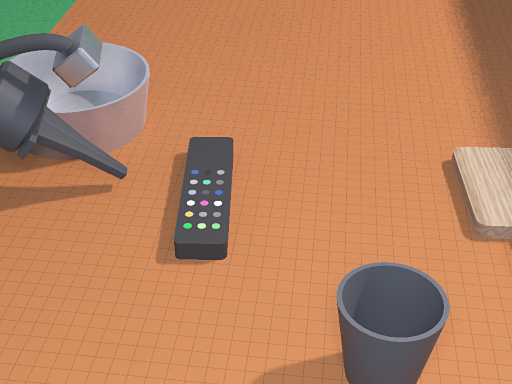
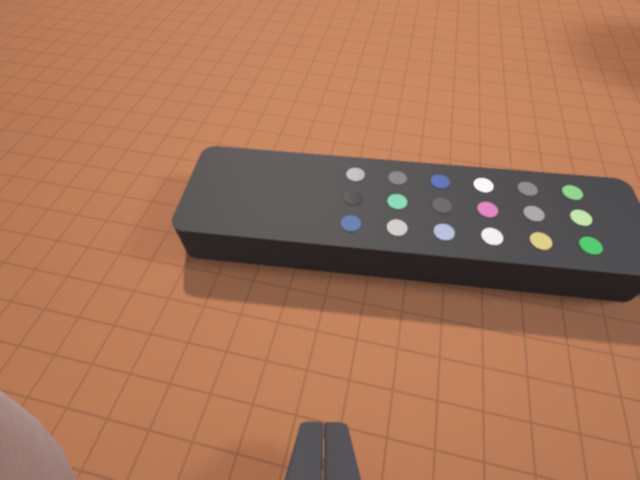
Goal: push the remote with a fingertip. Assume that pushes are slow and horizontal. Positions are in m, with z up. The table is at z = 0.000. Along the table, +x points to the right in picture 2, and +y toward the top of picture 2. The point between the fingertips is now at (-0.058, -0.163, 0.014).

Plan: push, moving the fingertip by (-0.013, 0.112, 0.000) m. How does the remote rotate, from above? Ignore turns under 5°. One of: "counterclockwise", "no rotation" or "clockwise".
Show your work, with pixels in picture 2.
The push goes from (323, 433) to (291, 143).
In picture 2, it goes mostly up.
The center of mass is at (404, 218). Projected to the push's height, it's at (406, 209).
The push's line passes left of the center of mass.
Pushing up, left of the center of mass, turns it clockwise.
Answer: clockwise
